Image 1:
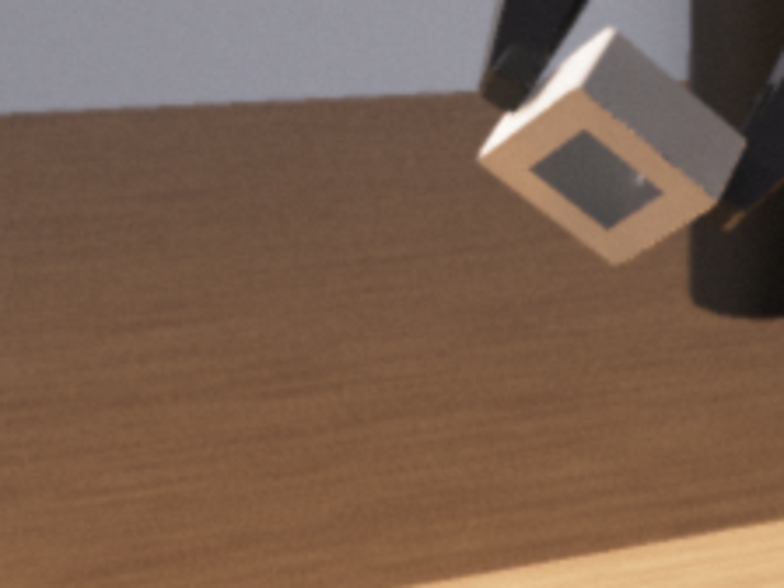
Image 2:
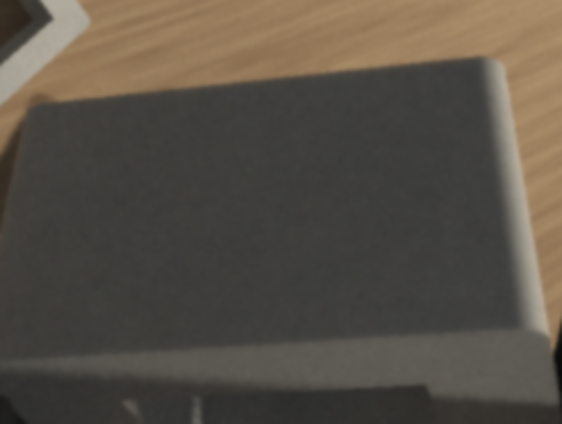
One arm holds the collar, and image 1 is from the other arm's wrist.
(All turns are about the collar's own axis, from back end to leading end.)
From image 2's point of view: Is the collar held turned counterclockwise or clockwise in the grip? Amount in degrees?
counterclockwise, 15 degrees
